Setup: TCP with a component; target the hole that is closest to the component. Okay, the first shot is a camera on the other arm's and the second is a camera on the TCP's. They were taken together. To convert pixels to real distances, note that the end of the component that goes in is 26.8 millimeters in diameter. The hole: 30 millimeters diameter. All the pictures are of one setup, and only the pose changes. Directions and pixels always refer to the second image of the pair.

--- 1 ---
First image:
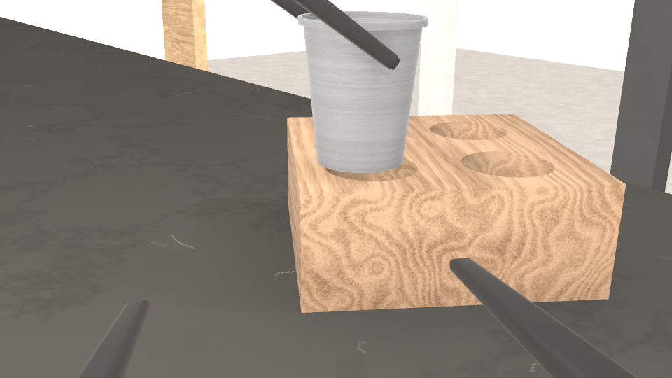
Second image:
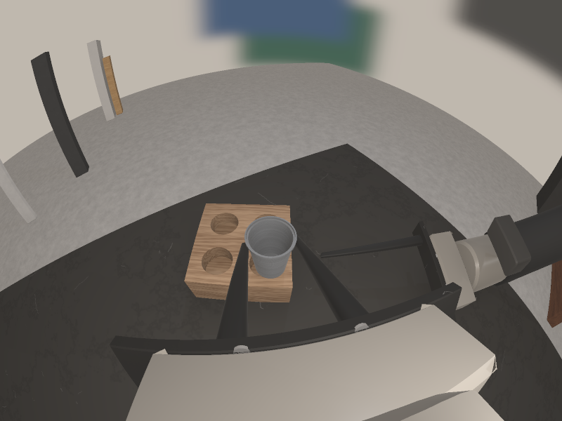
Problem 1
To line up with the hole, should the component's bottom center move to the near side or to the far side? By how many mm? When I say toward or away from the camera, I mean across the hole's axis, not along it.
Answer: 4.6 mm to the far side
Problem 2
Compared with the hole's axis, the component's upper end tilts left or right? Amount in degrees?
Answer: 0 deg
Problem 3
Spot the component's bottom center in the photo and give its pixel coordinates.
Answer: [270, 265]
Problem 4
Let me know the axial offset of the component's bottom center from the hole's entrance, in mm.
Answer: 3.7

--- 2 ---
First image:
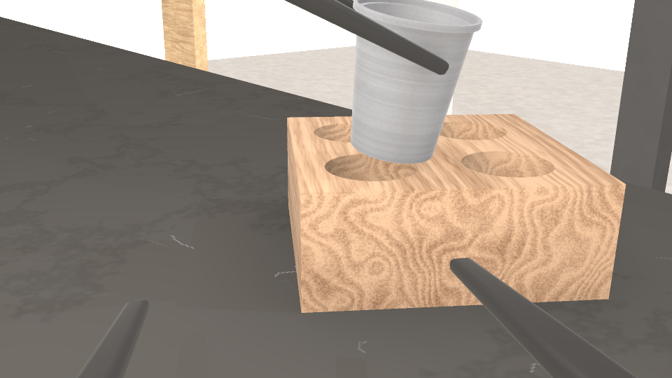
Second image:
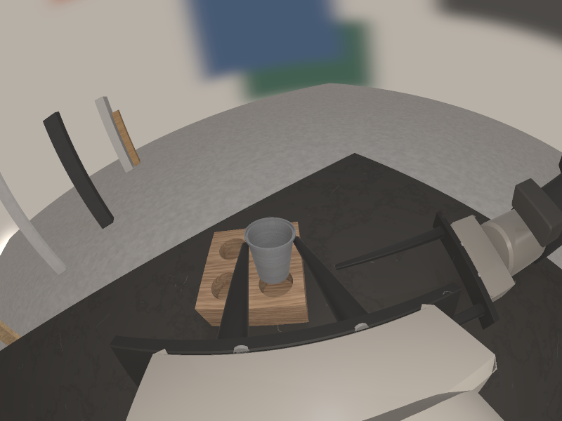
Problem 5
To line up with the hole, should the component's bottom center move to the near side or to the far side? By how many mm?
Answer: 6.5 mm to the near side
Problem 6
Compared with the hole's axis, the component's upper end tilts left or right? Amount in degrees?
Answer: 9 deg right
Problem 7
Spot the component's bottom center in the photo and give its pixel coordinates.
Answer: [273, 272]
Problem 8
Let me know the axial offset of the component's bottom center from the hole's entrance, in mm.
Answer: 6.4

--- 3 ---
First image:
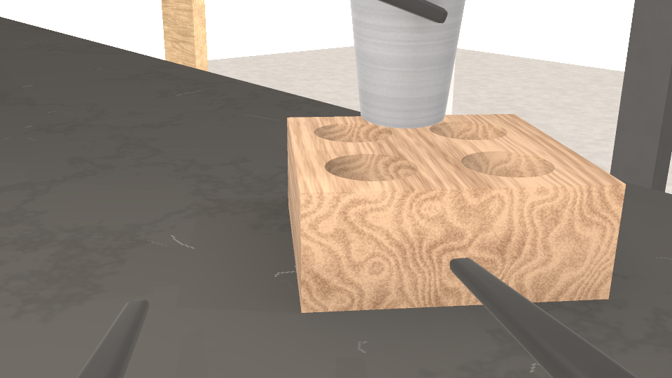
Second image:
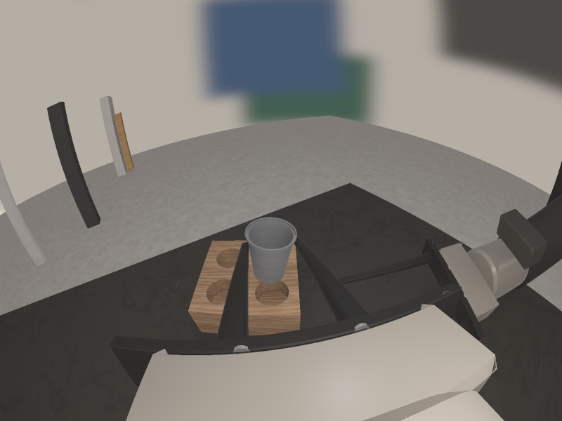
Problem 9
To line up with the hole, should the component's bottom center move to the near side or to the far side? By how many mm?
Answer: 10.0 mm to the near side
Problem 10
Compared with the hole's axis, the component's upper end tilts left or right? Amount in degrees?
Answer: 6 deg right
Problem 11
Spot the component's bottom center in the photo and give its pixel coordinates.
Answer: [268, 271]
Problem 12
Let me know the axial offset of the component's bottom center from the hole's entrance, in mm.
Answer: 16.9
